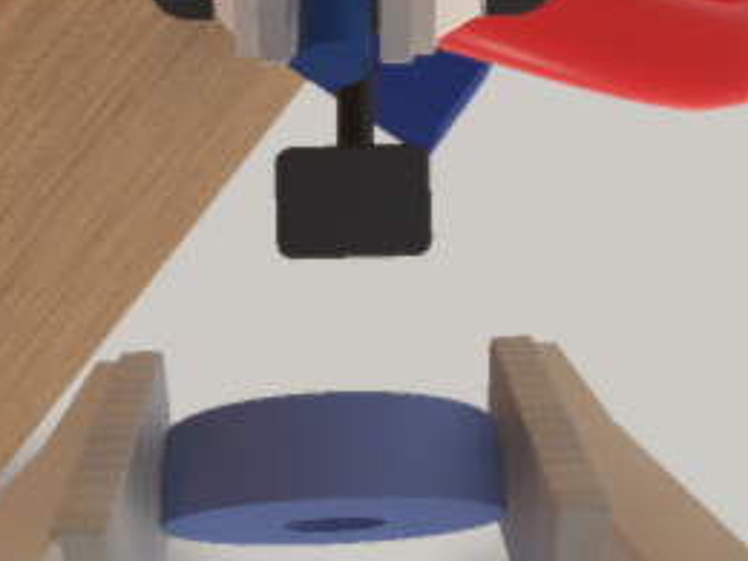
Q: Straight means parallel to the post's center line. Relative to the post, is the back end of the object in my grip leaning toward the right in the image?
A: Yes
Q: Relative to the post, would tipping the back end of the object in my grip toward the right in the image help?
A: No
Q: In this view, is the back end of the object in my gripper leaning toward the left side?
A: No
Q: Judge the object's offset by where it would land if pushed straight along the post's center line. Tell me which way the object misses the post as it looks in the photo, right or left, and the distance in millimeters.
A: Right, 1 millimeter
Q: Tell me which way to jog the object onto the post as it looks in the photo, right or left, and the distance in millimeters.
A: Left, 1 millimeter
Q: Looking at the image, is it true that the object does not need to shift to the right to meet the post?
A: Yes
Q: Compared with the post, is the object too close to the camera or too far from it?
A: Too far
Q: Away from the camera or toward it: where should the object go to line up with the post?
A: Toward it
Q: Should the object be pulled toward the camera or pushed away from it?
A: pulled
